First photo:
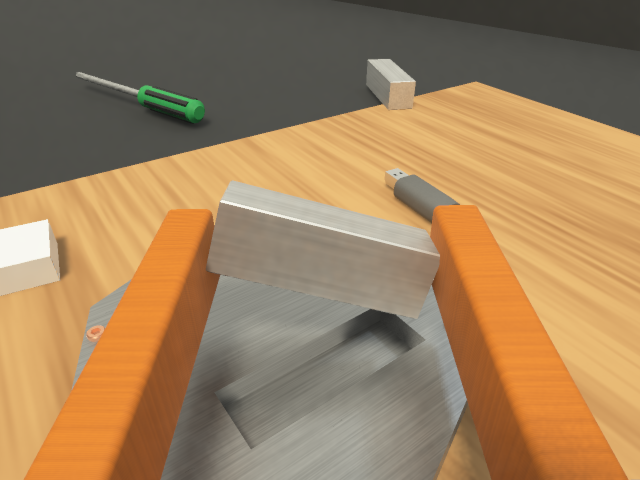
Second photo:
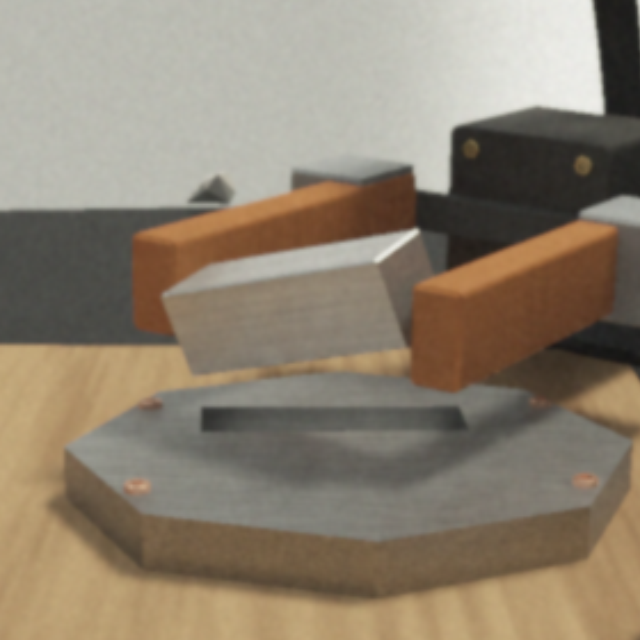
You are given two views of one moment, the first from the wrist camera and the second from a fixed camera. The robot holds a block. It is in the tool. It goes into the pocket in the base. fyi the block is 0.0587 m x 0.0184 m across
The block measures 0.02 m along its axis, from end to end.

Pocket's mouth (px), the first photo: (326, 364)
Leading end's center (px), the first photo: (313, 280)
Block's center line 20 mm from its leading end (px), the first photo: (333, 217)
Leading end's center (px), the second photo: (318, 346)
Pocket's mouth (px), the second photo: (334, 418)
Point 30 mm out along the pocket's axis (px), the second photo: (336, 292)
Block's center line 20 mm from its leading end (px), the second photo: (287, 263)
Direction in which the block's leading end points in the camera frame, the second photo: [0.28, 0.90, 0.32]
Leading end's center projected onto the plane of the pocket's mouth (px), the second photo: (317, 434)
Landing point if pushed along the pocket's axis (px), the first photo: (314, 331)
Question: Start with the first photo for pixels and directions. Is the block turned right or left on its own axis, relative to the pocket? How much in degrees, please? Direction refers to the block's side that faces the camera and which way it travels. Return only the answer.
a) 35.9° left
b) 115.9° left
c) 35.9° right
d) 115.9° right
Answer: a
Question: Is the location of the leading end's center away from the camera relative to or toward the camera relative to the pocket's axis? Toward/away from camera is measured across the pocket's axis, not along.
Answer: Away
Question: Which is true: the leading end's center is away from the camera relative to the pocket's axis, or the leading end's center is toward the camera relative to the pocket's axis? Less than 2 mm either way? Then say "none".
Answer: Away
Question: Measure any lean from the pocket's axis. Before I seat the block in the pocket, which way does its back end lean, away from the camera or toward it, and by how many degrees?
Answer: Away from the camera, by 12.9 degrees.
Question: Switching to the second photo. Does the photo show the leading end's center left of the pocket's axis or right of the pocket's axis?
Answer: Left
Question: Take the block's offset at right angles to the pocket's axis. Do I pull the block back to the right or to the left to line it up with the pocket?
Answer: right
